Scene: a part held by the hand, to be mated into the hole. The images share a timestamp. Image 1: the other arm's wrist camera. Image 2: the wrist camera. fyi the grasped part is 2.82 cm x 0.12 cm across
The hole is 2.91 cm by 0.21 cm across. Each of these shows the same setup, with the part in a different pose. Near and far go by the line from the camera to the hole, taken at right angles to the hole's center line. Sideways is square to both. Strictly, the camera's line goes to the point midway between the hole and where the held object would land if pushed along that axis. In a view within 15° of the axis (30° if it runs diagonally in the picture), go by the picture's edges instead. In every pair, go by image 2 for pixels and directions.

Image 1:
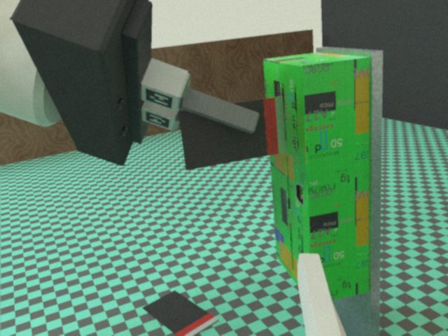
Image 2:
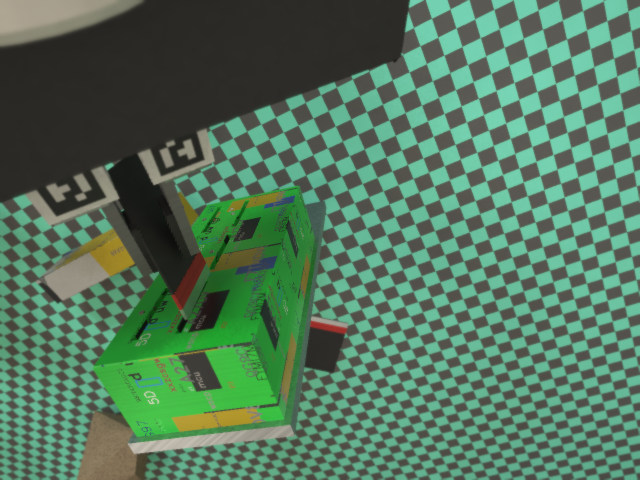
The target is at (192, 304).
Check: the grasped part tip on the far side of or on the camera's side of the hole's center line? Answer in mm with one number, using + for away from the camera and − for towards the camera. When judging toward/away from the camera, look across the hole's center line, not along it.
4.5
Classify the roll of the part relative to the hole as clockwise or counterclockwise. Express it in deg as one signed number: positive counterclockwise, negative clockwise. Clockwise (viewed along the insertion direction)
2
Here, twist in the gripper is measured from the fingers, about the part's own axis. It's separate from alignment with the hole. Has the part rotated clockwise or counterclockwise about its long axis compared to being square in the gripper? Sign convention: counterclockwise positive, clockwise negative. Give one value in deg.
-30
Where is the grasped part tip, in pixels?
(198, 294)
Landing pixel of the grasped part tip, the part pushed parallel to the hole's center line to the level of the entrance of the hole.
(198, 294)

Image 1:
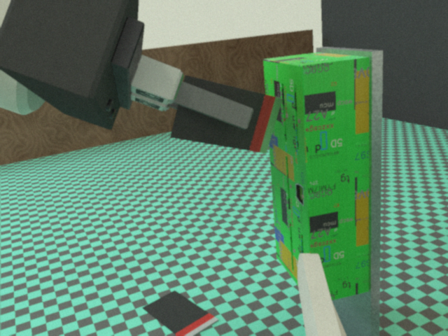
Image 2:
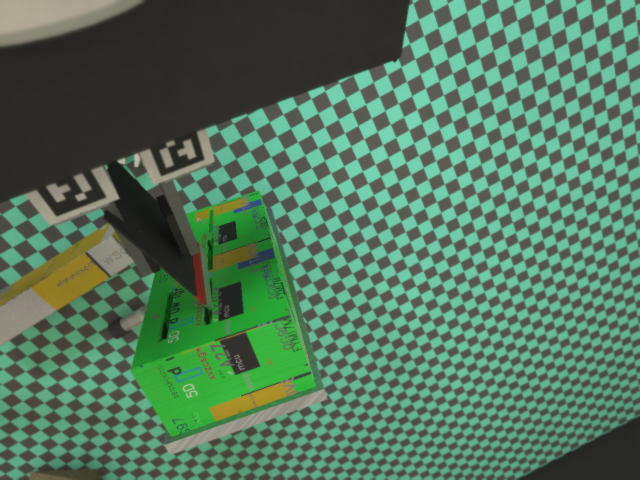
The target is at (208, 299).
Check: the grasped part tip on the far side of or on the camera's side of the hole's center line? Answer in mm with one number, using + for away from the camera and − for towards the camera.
5.3
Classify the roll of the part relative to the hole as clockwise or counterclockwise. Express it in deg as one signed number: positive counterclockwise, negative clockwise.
-3
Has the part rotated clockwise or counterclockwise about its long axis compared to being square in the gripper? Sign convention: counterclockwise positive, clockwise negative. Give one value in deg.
-16
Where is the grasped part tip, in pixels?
(207, 278)
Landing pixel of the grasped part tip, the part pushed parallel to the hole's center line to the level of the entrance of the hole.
(212, 290)

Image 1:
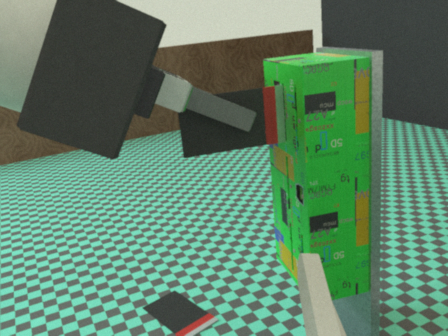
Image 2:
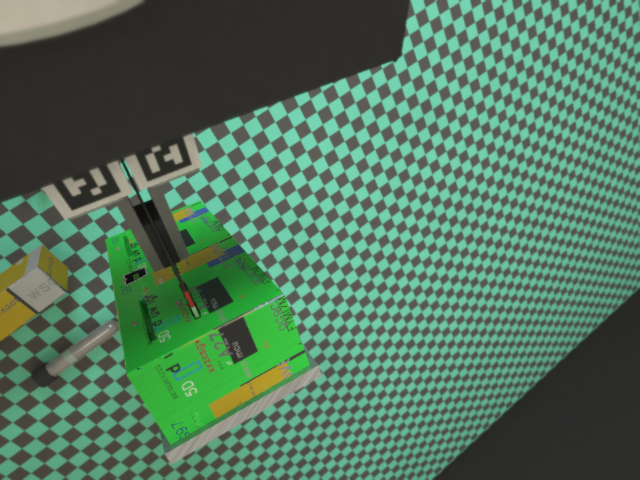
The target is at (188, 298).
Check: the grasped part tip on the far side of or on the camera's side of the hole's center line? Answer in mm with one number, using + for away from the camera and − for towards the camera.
0.0
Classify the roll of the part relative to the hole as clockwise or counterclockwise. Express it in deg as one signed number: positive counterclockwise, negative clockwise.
0
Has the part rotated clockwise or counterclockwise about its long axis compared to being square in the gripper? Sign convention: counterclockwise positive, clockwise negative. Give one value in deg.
0
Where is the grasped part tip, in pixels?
(188, 297)
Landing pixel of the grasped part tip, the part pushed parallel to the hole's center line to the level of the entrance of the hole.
(188, 298)

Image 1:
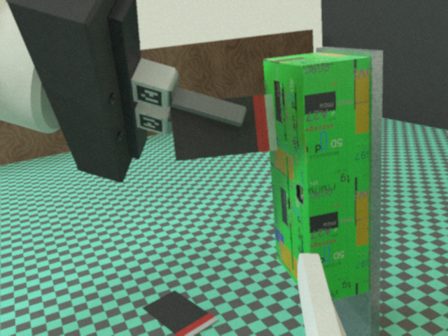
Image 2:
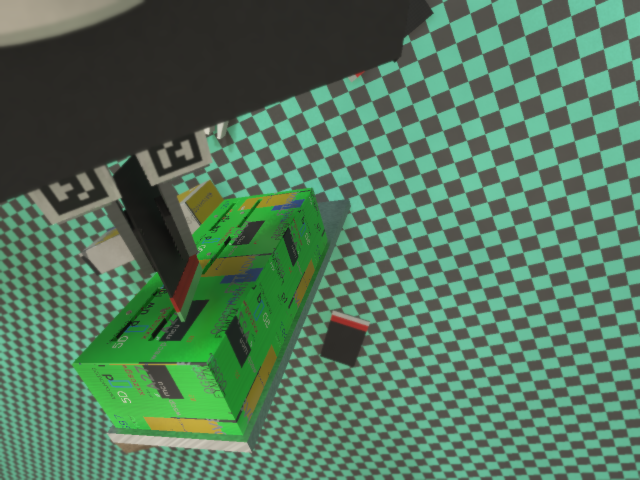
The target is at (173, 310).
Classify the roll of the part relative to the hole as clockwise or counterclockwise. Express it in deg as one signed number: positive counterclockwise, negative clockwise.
15
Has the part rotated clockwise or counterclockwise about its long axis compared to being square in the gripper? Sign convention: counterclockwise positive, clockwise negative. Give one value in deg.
-27
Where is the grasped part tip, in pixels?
(193, 294)
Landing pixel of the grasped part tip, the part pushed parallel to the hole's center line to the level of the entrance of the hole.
(196, 300)

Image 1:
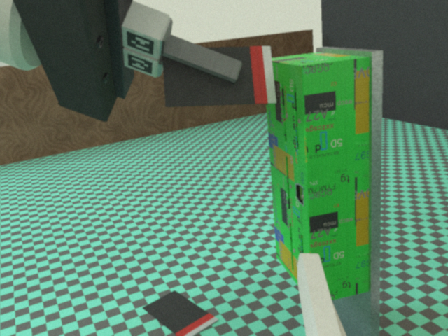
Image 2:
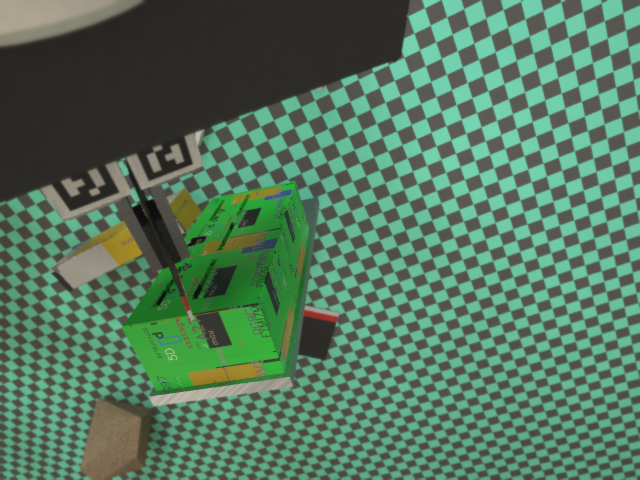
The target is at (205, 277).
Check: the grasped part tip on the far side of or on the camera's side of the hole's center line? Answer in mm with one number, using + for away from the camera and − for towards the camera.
-17.2
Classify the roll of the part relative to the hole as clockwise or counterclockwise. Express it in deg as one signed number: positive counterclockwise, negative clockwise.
27
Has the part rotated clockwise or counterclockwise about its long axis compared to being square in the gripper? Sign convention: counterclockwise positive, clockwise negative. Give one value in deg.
-4
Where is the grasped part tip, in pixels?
(185, 297)
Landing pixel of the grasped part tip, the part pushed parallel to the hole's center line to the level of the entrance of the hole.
(189, 307)
